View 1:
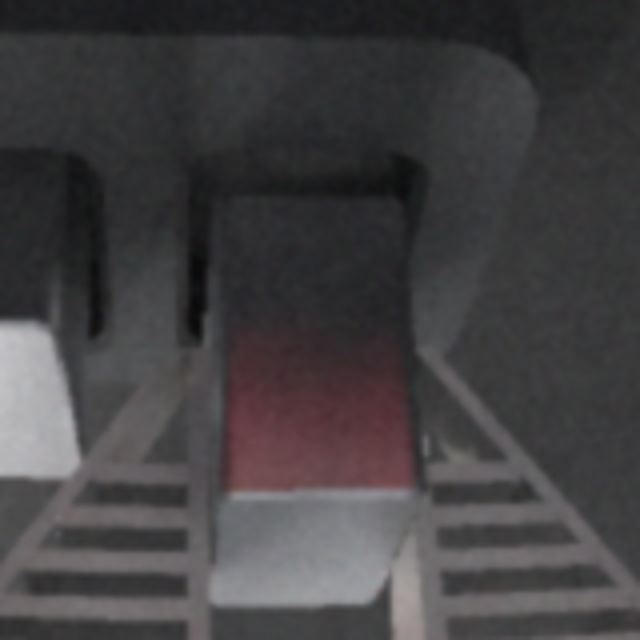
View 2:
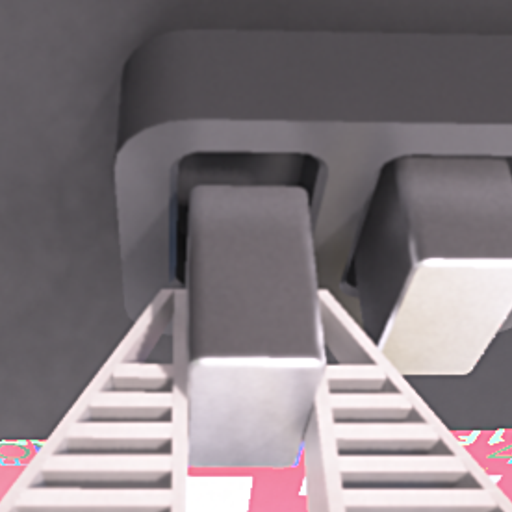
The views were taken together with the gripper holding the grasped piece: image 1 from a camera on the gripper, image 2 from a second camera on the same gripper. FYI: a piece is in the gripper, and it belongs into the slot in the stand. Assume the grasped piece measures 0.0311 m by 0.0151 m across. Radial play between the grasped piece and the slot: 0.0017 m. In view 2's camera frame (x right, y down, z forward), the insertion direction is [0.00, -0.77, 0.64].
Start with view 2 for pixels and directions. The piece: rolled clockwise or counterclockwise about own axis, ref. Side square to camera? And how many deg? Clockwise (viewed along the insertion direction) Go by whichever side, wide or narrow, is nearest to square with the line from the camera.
Clockwise, 5°

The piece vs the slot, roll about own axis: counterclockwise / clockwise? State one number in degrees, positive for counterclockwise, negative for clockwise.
0

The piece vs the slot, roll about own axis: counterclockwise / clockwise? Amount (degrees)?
0°

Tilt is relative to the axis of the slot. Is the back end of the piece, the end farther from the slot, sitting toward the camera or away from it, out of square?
Toward the camera

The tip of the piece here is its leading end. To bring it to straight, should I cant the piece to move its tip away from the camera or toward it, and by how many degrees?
Tip toward the camera, 2°

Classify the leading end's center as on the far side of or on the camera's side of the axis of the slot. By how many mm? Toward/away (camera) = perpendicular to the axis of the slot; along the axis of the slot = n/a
Far side, 1.2 mm

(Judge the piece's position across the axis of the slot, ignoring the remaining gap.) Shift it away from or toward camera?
Toward
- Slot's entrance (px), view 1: [291, 268]
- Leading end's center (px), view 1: [295, 285]
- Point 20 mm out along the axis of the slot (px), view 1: [299, 479]
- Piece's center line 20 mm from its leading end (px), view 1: [303, 504]
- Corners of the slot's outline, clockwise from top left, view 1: [189, 157], [423, 159], [371, 354], [186, 353]
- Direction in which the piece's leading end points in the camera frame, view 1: [-0.01, -0.82, 0.57]
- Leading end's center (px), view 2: [240, 252]
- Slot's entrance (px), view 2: [241, 232]
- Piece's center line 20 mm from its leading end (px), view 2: [246, 386]
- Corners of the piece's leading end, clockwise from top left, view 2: [193, 184], [304, 186], [280, 307], [187, 306]
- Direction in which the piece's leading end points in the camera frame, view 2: [0.00, -0.75, 0.66]
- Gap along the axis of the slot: 2.4 mm
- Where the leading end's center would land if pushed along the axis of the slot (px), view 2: [240, 237]
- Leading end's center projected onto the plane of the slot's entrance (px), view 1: [294, 261]
